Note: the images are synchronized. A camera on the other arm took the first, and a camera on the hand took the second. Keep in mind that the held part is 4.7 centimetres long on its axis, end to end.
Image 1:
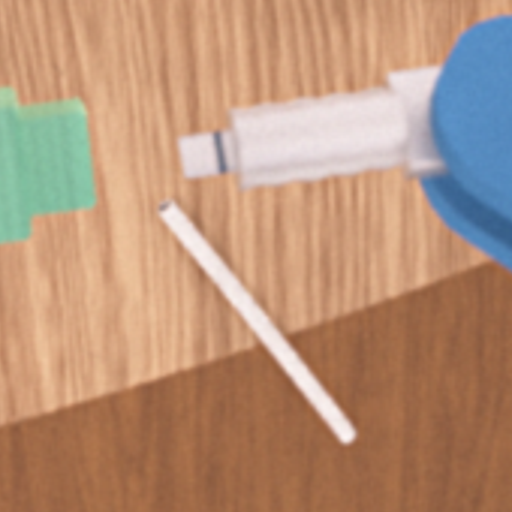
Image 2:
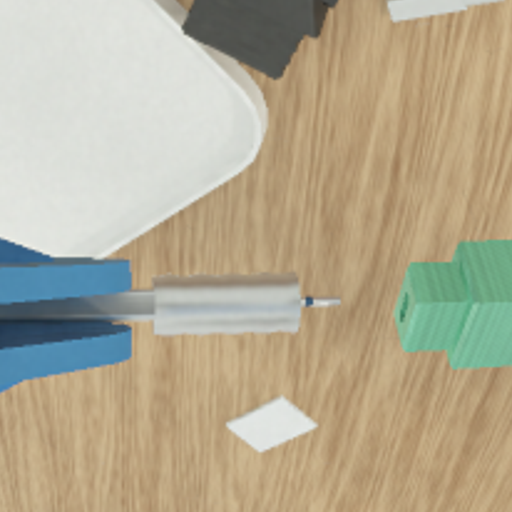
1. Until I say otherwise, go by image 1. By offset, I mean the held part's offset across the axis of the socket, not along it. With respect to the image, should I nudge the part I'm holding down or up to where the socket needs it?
up
